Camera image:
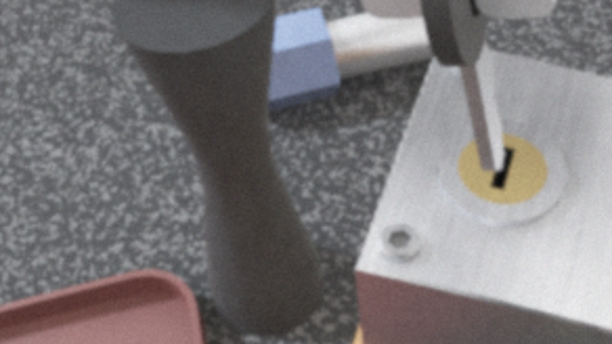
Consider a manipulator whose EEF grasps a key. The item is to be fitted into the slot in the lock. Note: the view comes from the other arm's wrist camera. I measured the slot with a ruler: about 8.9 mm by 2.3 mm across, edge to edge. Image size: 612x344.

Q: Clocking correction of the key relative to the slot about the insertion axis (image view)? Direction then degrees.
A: CW 5 deg
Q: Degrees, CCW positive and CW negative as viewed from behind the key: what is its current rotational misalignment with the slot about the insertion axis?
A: 5°
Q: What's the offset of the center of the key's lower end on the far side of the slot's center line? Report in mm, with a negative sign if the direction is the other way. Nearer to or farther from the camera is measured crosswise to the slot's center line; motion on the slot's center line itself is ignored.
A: -11.4
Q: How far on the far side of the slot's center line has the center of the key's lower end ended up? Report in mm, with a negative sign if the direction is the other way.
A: -11.4
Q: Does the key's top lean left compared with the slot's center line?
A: Yes
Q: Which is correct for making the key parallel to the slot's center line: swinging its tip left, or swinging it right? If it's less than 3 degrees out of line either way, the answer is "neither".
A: Left
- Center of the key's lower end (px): x=495, y=161
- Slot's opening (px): x=502, y=168
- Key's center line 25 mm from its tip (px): x=470, y=28
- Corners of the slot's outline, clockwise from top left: x=501, y=146, x=515, y=149, x=503, y=190, x=489, y=187
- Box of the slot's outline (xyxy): [489, 146, 515, 190]
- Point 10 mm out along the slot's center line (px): x=508, y=128
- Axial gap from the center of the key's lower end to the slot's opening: 15.9 mm
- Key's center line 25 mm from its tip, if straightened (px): x=513, y=34
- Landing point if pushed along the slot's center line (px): x=486, y=223
